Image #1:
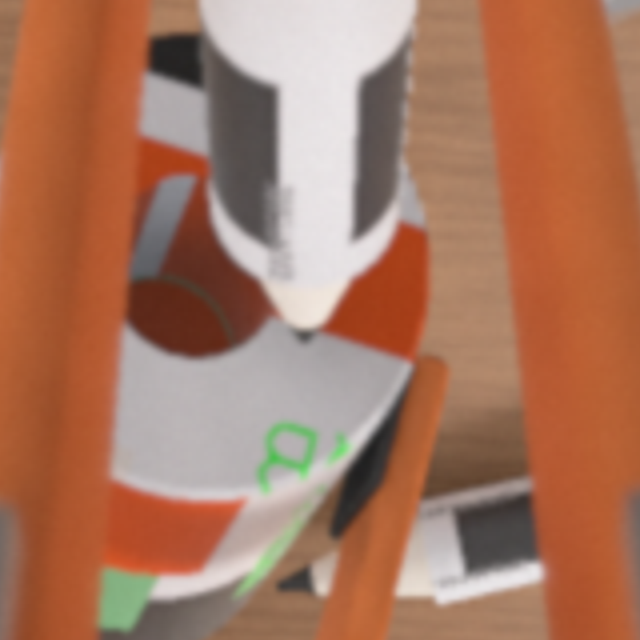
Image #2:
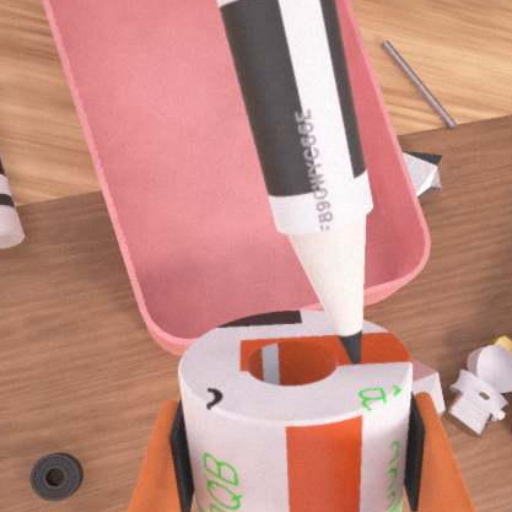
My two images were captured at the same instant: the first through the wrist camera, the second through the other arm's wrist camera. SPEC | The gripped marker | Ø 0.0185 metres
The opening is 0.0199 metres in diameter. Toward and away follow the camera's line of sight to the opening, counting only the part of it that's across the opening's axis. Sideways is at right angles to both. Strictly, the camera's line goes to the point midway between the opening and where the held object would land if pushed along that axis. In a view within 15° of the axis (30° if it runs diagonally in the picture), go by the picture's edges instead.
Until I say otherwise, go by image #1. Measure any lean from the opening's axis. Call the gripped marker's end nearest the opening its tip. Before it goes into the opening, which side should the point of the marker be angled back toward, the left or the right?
It should be angled back toward the left.

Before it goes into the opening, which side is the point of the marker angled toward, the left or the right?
It's angled toward the right.

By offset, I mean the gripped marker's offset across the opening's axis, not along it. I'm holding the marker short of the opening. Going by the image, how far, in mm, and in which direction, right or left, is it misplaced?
13.9 mm, right

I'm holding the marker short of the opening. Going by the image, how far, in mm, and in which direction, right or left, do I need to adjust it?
13.9 mm, left

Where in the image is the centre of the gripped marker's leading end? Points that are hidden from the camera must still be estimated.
(304, 334)

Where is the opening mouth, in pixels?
(195, 264)

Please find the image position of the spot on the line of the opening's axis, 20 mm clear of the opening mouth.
(226, 194)

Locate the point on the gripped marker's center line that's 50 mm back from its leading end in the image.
(306, 100)

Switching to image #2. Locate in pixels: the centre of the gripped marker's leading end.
(356, 362)

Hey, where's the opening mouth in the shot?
(292, 362)

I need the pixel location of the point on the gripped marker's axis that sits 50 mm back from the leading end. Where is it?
(301, 115)

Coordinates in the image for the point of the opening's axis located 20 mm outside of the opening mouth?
(289, 275)

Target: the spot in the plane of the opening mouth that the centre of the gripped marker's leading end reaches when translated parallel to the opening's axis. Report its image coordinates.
(356, 367)

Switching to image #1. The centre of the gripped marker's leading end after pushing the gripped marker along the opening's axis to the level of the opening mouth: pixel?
(302, 338)
